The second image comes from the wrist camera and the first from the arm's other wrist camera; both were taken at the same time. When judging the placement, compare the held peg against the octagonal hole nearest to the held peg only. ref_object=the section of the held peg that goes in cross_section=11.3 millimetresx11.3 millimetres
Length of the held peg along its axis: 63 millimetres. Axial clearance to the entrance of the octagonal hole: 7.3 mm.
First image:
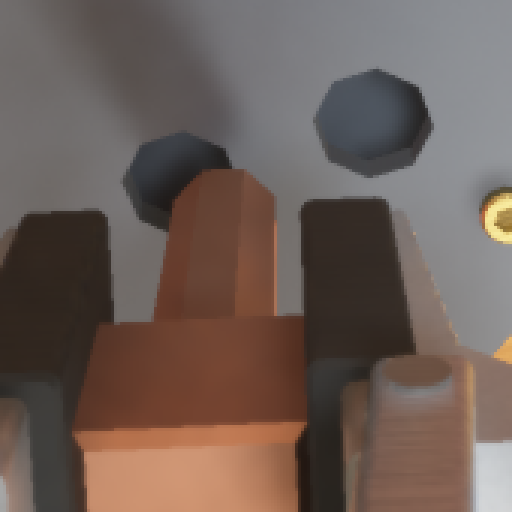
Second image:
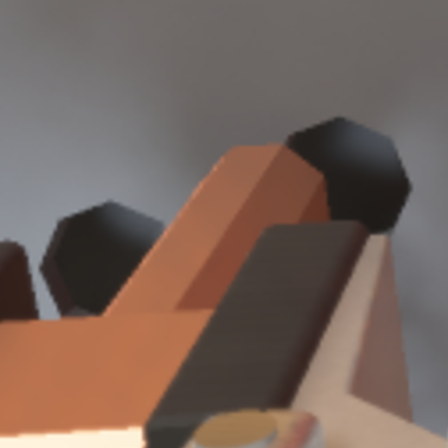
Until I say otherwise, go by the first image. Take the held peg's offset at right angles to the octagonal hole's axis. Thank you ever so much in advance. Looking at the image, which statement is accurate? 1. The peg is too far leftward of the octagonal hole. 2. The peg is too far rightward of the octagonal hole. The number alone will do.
2
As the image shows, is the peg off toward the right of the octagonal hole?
Yes
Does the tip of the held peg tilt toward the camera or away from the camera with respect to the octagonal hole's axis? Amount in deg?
9.3° away
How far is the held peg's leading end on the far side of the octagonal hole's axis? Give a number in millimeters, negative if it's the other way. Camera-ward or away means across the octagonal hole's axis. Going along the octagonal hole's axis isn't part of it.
-0.7
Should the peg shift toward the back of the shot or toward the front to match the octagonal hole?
Toward the back
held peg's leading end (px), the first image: (225, 218)
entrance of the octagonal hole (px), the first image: (181, 184)
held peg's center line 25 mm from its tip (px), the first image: (216, 316)
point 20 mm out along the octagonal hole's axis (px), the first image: (166, 282)
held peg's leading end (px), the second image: (266, 202)
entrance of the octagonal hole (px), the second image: (340, 185)
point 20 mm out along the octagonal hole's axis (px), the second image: (298, 230)
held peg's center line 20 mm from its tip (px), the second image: (211, 288)
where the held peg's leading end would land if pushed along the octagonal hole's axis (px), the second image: (282, 187)
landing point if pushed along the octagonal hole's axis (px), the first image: (228, 184)
